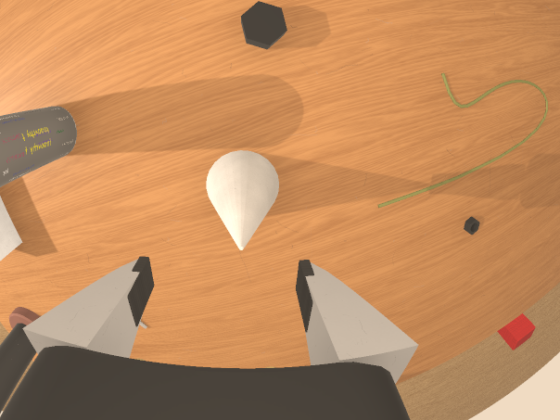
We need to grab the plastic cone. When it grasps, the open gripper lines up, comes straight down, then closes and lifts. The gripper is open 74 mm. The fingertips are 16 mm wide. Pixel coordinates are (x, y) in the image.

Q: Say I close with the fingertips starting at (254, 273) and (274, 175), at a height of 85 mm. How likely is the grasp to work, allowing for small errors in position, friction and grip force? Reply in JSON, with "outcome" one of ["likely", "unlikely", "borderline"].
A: {"outcome": "unlikely"}
